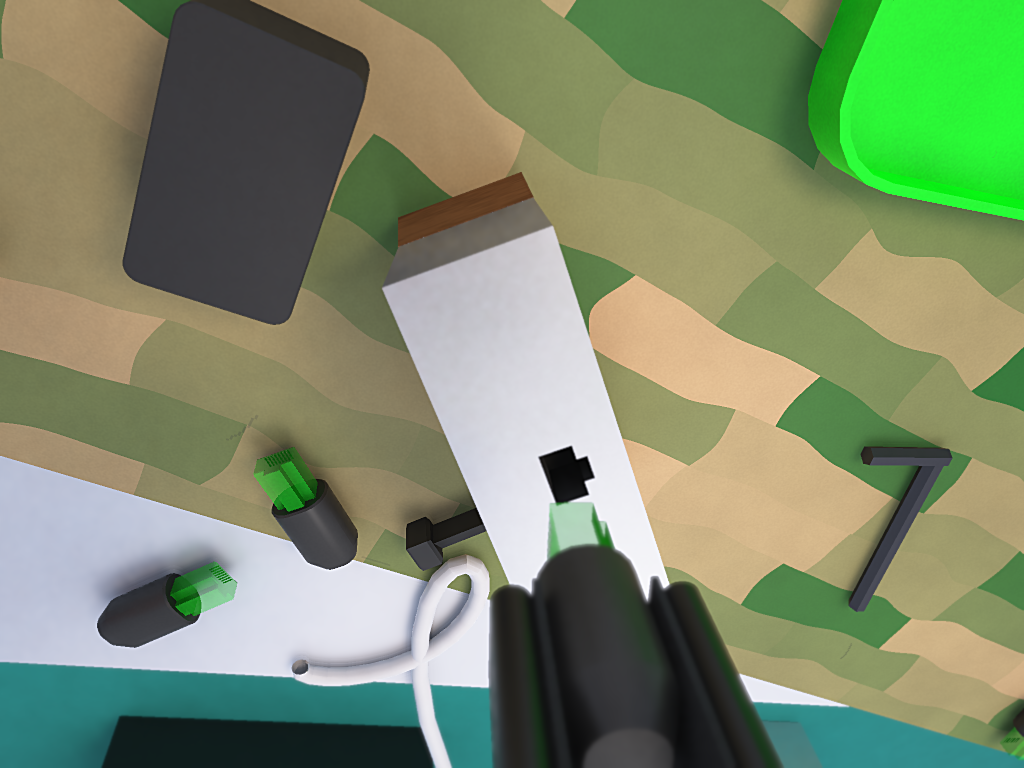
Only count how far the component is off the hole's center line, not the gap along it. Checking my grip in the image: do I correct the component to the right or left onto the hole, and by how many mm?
Right, 2 mm

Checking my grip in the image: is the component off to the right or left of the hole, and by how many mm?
Left, 2 mm

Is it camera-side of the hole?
Yes.

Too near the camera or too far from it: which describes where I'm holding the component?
Too near the camera.

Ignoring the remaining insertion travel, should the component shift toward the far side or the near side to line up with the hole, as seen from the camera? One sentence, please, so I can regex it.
It should shift toward the far side.

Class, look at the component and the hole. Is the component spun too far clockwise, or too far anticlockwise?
clockwise

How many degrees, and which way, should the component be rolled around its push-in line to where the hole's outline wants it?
21° counterclockwise.
